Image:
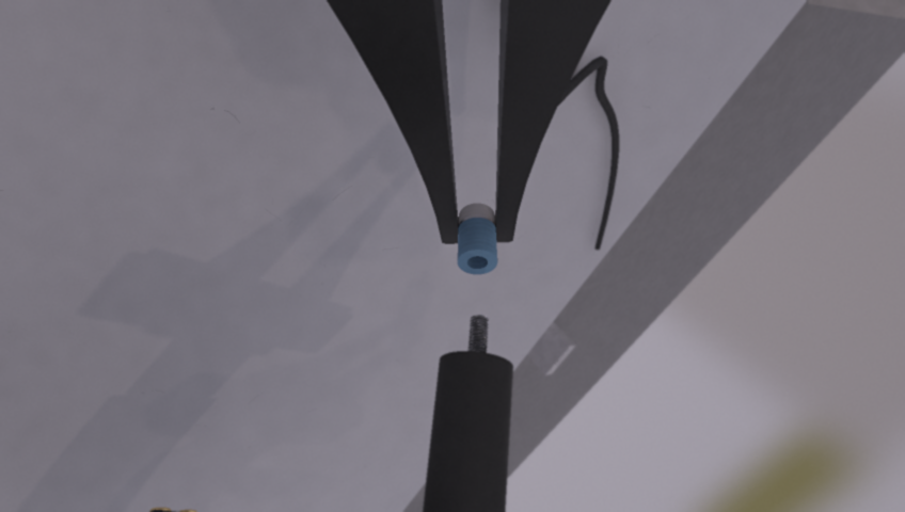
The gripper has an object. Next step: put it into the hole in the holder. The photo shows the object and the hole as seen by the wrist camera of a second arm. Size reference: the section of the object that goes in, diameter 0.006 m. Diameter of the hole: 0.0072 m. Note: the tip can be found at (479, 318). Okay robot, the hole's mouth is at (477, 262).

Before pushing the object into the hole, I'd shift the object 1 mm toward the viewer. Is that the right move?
Not yet. That move goes the wrong way. Tilt the object's tail end 5° to the right and 5° toward the viewer, pivoting on its tip. Move the object 1 mm away from the viewer. Then slide it straight in.
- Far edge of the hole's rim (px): (477, 269)
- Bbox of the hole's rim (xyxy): [467, 256, 487, 269]
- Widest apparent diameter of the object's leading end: 19 px
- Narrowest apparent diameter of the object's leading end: 8 px
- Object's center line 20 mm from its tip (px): (474, 385)
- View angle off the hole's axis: 52°
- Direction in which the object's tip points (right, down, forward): [0.11, -0.83, 0.55]
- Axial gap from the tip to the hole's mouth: 22 mm
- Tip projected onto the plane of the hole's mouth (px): (478, 260)
